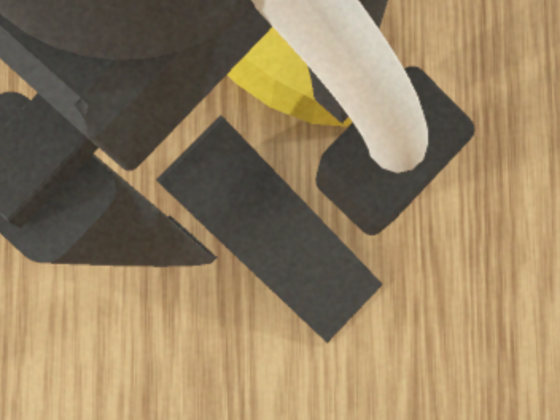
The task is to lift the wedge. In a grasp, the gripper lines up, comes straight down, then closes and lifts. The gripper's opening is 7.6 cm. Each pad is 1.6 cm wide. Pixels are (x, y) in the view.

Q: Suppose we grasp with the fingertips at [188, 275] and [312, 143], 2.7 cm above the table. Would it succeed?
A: Yes.
